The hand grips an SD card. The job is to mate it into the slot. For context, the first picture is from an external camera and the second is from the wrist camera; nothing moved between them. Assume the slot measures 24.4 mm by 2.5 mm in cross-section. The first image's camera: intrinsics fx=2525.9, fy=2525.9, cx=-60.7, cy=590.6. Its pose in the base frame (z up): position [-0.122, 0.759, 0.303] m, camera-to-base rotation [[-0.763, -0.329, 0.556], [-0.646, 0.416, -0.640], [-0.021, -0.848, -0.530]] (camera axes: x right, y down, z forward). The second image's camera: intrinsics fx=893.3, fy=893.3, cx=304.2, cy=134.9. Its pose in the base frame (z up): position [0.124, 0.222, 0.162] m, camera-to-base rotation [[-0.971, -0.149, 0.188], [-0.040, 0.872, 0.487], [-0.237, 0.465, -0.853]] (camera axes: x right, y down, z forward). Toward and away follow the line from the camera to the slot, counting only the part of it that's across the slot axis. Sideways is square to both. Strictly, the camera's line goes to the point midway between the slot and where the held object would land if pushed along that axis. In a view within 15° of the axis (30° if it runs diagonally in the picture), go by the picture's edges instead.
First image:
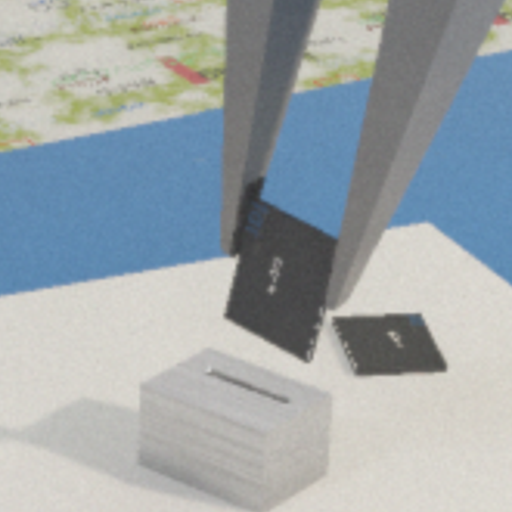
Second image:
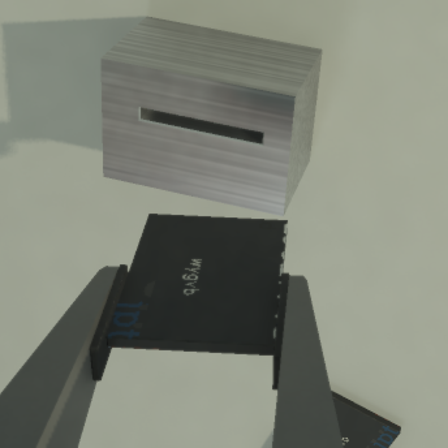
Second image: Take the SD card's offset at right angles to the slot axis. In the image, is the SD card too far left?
No
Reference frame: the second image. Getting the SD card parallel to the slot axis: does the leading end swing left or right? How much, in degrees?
right, 10 deg
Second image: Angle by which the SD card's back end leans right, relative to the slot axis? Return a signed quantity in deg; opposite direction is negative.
+10
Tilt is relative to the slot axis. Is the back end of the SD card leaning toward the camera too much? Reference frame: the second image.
Yes
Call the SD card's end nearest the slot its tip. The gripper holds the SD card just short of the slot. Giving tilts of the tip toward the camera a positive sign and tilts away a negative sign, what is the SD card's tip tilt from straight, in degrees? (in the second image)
-6°
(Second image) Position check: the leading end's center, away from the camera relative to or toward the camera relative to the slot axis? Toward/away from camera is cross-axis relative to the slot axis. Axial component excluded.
away
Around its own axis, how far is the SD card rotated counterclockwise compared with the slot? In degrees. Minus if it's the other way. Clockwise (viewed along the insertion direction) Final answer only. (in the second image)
+4
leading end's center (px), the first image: (267, 339)
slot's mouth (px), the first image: (247, 386)
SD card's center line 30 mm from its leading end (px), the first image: (296, 228)
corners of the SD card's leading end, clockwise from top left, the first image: (222, 318), (227, 315), (312, 361), (307, 364)
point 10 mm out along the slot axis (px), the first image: (249, 348)
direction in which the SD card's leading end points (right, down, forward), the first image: [-0.14, 0.77, 0.62]
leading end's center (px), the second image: (218, 221)
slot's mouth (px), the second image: (200, 126)
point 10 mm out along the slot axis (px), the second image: (181, 152)
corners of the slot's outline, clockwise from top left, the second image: (139, 108), (262, 133), (261, 145), (139, 119)
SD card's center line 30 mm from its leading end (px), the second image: (192, 337)
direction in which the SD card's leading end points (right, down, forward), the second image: [0.04, -0.47, 0.88]
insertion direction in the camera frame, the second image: [0.24, -0.47, 0.85]
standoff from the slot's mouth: 18.2 mm
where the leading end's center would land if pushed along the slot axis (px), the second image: (248, 168)
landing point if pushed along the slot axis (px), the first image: (263, 409)
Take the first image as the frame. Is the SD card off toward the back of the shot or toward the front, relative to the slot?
Toward the front
